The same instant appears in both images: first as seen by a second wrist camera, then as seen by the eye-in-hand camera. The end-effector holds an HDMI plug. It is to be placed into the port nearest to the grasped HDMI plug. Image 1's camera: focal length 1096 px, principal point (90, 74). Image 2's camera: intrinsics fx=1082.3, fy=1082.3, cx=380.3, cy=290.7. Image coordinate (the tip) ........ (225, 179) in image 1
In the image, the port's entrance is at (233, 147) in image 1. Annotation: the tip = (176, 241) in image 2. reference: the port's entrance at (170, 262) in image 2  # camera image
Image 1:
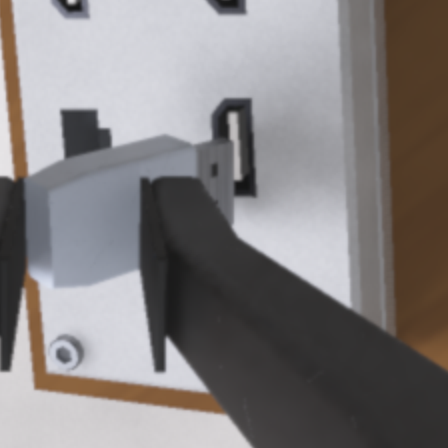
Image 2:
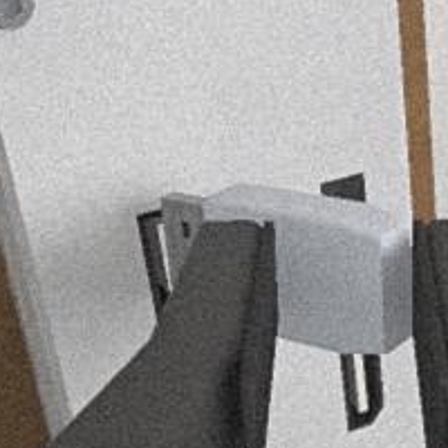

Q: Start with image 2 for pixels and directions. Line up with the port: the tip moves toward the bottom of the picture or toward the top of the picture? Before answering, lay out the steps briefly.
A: Tip at (176, 241), port at (170, 262)
Gap along the axis ≈ 3.2 mm
Pushed straight in, it lands at (169, 233)
Its miss has a component of 29.6 px toward the top of the picture
Scale that way ≈ 6.63 px/mm
Offset = 29.6 / 6.63 = 4.5 mm
Final answer: Down

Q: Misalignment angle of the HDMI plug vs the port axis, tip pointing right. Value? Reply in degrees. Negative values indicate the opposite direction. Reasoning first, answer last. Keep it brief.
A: Tip at (176, 241)
30 mm back along its center line: (360, 280)
If it were straight, that would be at (253, 332)
The difference has a component of 124.4 px right
At about 7.99 px/mm, that's 124.4 / 7.99 = 15.6 mm
Its tail end leans asin(15.6 / 30) = 31° that way, so its tip points left
Final answer: -31

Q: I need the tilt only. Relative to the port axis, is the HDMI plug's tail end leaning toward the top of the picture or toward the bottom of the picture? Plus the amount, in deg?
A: 3° up

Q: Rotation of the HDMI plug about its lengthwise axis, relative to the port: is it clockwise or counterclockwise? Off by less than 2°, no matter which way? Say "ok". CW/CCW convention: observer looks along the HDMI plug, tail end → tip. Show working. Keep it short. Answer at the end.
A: Across its tip, its midline runs from (170, 192) to (181, 288)
Matched to the port, that would run from (167, 193) to (184, 286)
So it's rolled about 5° clockwise
Final answer: Clockwise
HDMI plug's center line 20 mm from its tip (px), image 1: (125, 208)
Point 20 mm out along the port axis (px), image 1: (192, 181)
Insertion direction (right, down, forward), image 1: [0.41, -0.19, 0.89]
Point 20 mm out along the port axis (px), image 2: (216, 320)
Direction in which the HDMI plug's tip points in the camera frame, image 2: [-0.85, -0.18, 0.50]
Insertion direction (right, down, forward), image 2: [-0.45, -0.38, 0.81]
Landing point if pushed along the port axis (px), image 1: (231, 173)
